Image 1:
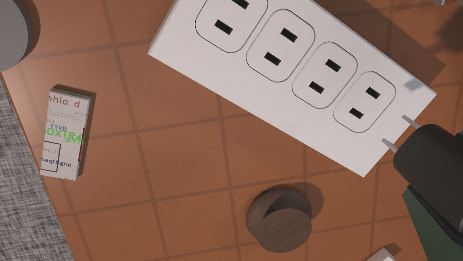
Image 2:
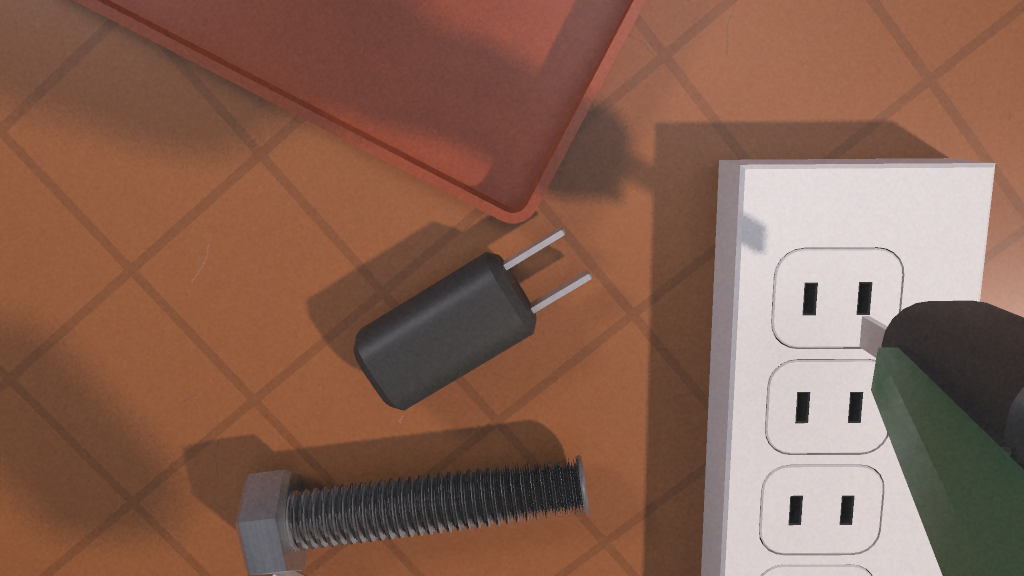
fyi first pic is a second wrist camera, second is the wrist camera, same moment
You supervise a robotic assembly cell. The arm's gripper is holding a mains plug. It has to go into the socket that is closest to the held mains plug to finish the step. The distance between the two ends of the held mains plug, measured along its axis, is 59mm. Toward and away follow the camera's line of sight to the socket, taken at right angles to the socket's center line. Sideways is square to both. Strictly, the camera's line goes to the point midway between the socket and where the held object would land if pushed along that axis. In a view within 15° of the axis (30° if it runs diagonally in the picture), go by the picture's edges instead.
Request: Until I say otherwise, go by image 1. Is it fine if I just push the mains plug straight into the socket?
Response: Yes. It's lined up and straight, so slide it straight in.
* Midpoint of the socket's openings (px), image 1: (364, 103)
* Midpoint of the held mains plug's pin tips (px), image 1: (396, 130)
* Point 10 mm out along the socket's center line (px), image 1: (373, 111)
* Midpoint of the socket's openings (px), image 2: (837, 298)
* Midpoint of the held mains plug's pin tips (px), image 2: (895, 330)
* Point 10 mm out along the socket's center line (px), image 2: (854, 308)
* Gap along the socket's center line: 30.7 mm
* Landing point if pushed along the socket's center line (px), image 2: (837, 297)
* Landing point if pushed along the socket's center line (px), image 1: (365, 103)
